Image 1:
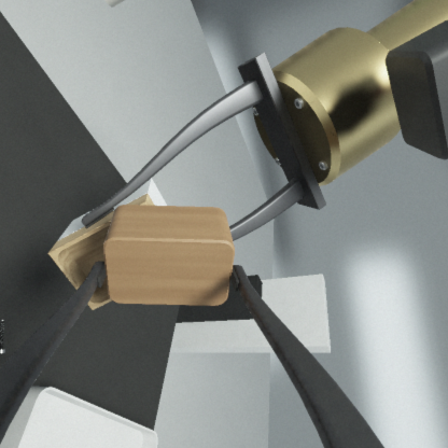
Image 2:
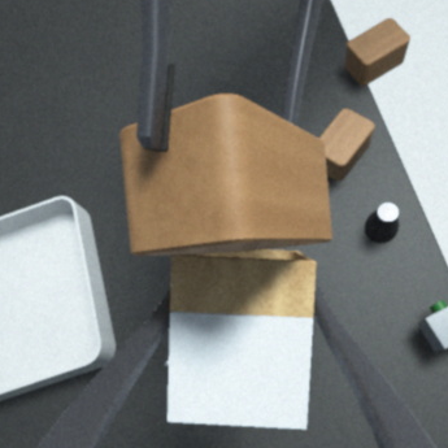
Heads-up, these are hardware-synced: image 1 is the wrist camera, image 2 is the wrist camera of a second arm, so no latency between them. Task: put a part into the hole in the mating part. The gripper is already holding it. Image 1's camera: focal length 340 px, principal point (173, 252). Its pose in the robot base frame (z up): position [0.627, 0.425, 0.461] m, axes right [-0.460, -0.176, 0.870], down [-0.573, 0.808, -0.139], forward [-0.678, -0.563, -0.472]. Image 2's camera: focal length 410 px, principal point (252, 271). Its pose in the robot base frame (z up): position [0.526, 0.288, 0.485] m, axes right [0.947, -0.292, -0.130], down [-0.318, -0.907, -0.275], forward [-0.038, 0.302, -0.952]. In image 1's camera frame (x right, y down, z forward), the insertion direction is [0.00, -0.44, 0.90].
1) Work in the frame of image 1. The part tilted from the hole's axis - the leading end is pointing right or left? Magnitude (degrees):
2° left

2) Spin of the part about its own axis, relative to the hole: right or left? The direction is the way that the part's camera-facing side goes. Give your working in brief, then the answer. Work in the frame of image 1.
Across its leading end, its midline runs from (117, 235) to (221, 238)
Matched to the hole, that would run from (125, 257) to (217, 215)
So it's rolled about 30° right
=> Right

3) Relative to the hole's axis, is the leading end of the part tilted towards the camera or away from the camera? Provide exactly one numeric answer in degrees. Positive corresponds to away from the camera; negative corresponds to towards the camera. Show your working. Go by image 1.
Leading end at (169, 237)
20 mm back along its center line: (168, 261)
If it were straight, that would be at (169, 255)
The difference has a component of 6.3 px away from the camera
At about 2.08 px/mm, that's 6.3 / 2.08 = 3.0 mm
Its back end leans asin(3.0 / 20) = 9° that way, so its leading end points towards the camera
=> -9

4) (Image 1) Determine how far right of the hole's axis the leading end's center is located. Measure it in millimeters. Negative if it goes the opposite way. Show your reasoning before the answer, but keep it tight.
Leading end at (169, 237), hole at (116, 260)
Gap along the axis ≈ 2.7 mm
Pushed straight in, it lands at (169, 235)
Its miss has a component of 47.1 px right
Scale that way ≈ 2.02 px/mm
Offset = 47.1 / 2.02 = 23.3 mm
=> 23.3

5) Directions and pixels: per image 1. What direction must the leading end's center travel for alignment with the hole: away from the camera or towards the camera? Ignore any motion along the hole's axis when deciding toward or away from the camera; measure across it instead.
Away

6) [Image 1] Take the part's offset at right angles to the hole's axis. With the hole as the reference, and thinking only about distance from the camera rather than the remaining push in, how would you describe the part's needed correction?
Further from the camera
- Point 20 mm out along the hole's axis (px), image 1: (110, 280)
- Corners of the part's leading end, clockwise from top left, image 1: (114, 205), (225, 208), (217, 265), (119, 263)
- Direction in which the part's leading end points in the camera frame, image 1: [0.00, -0.57, 0.82]
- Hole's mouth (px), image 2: (247, 252)
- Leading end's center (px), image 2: (242, 248)
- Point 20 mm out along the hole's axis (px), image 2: (250, 192)
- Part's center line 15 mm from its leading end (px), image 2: (237, 191)
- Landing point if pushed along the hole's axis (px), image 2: (242, 258)

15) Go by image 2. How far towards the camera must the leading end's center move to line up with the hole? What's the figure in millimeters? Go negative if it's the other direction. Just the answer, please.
-30.3

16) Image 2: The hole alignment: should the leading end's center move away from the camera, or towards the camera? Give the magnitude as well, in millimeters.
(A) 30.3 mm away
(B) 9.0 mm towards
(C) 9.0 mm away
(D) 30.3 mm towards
A
